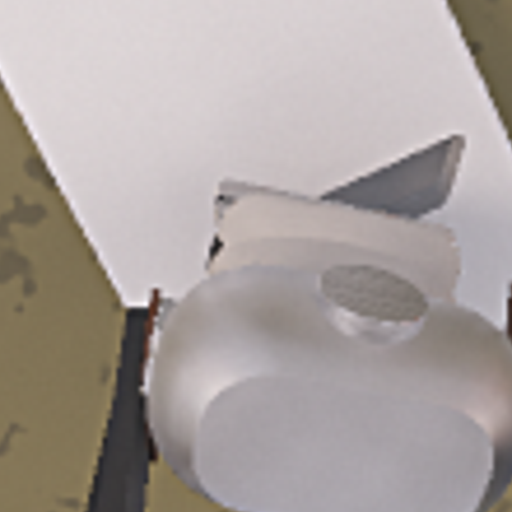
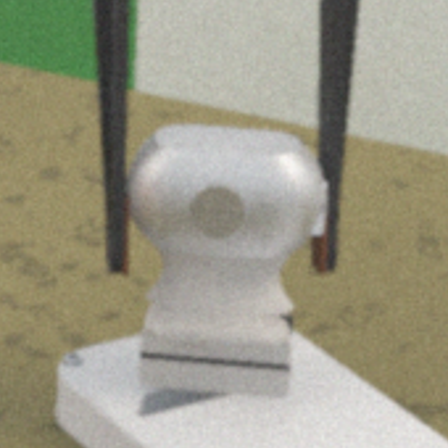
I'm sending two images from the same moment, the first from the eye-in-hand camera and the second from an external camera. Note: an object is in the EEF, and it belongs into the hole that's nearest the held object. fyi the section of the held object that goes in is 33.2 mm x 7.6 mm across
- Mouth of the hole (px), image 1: (360, 210)
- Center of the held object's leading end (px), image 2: (215, 385)

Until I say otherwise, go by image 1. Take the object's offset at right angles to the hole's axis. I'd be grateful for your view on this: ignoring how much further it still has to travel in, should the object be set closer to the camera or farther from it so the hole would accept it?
closer
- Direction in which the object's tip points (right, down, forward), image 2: [-0.05, 0.98, 0.20]
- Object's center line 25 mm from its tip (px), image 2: (220, 277)
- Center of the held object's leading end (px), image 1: (330, 225)
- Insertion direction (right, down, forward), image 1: [-0.02, -0.21, 0.98]
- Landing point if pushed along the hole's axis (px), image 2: (215, 387)
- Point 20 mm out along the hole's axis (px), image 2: (201, 308)
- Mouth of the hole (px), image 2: (197, 392)

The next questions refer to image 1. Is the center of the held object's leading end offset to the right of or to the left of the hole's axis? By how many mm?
Left, 4.3 mm
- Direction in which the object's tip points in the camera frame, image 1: [0.00, -0.29, 0.96]

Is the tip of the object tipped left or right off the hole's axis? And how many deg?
Right, 1°
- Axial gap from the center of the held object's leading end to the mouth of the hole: 0.5 mm

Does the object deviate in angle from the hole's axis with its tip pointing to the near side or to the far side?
Near side

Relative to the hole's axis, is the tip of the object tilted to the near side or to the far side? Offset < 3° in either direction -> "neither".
Near side
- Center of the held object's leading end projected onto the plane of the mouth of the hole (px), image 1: (330, 224)
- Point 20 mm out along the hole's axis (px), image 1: (369, 266)
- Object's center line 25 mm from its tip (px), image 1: (335, 315)

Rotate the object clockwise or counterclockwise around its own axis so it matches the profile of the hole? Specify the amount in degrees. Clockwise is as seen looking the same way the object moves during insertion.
Counterclockwise, 39°

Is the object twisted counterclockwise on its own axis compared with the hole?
No

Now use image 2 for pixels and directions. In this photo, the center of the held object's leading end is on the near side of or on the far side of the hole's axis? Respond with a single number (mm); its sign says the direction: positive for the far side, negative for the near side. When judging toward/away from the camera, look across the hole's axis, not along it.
+2.5

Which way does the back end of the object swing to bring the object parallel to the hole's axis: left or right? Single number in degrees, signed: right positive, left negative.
0
